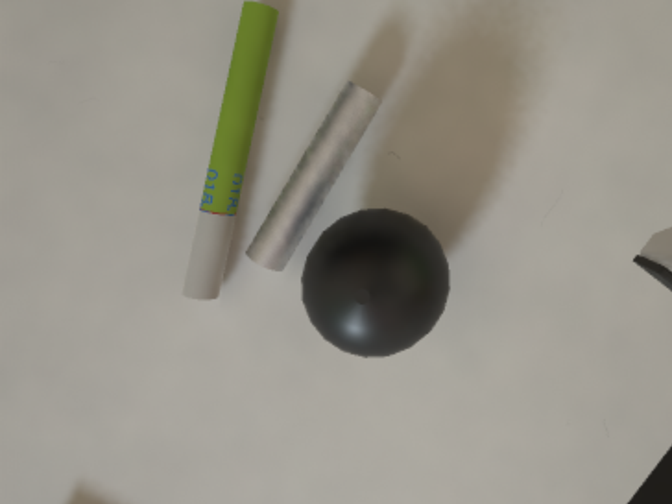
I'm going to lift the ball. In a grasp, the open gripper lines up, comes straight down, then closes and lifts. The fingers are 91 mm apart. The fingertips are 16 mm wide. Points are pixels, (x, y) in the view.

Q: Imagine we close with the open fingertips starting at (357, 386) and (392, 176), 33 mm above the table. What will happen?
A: It's held firmly, and lifts cleanly.
